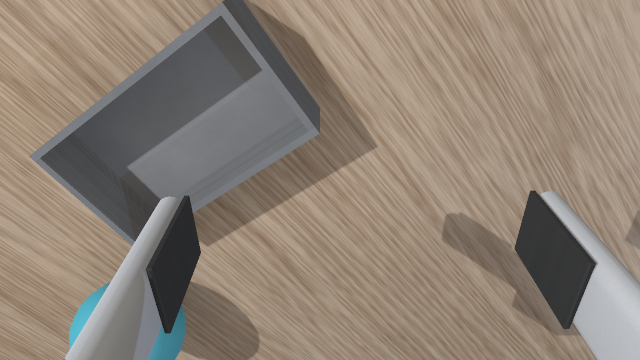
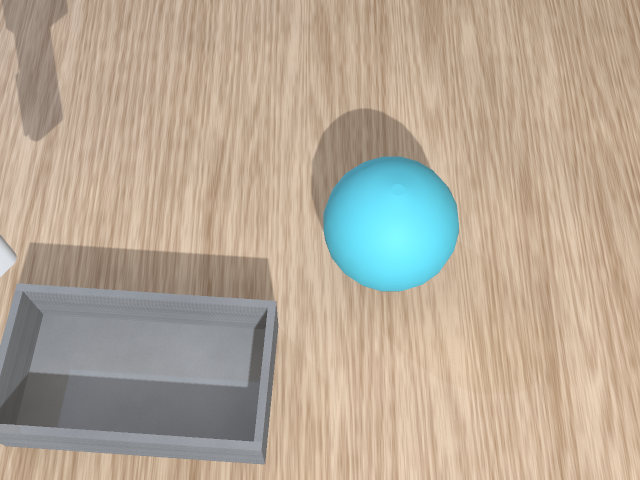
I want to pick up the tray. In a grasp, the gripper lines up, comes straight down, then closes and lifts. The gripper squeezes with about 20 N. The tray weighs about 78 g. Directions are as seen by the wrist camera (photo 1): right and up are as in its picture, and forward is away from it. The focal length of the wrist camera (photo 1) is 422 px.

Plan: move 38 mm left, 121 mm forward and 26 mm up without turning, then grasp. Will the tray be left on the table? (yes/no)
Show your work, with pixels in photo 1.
Open fingertips: [191, 160] and [361, 157]
Their height above the table: 13 mm
Way in: clear.
The fingers overlap it by 25 mm from their tips.
Width at the pads: 33 mm
Once gripped, the pads press on it head-on.
Weight: about 78 g
Center of mass: [184, 127], 39 mm horizontally from the middle of where it's gripped
The pads can hold that.
Answer: no
